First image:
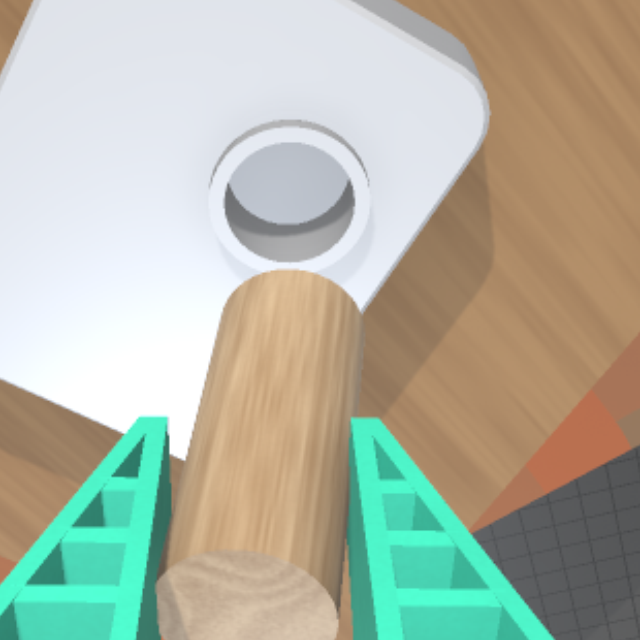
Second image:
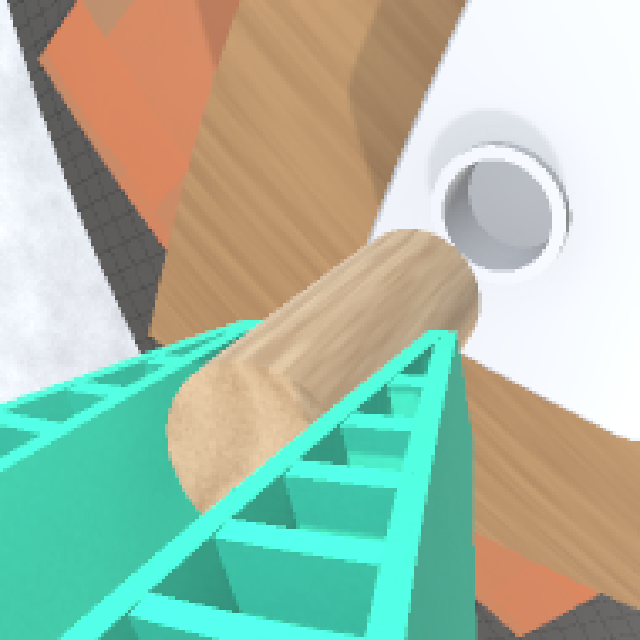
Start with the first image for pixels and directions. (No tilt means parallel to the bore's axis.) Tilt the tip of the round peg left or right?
Left
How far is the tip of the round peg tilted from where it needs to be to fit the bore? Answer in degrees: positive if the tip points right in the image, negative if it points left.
+7°
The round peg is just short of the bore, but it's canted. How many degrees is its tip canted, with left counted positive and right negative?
-7°
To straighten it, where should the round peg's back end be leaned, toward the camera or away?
It should be leaned toward the camera.
